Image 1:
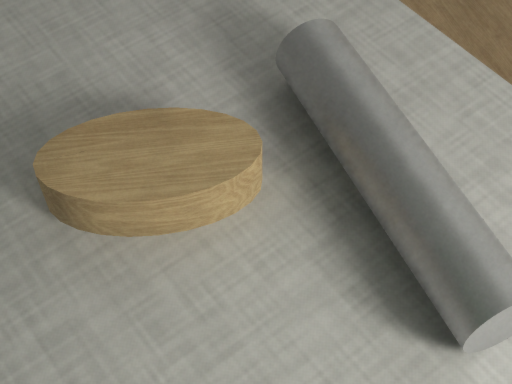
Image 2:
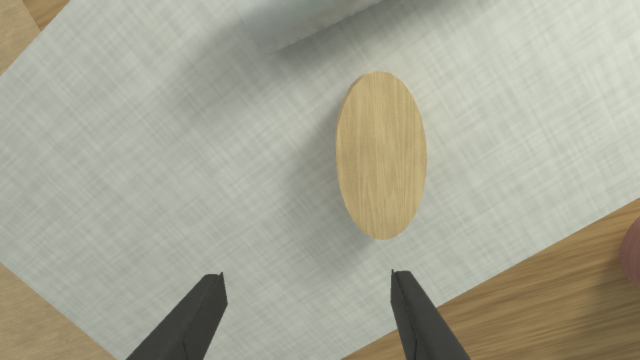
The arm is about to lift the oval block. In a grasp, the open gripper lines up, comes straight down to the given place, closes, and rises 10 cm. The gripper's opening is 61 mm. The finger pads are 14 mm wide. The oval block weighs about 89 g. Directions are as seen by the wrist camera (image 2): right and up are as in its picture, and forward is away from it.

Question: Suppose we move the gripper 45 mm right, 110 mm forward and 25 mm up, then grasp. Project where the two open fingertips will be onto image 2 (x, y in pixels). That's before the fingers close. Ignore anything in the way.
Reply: [333, 200] and [418, 198]

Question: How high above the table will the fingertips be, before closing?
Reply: 12 mm

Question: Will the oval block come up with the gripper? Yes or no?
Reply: Yes
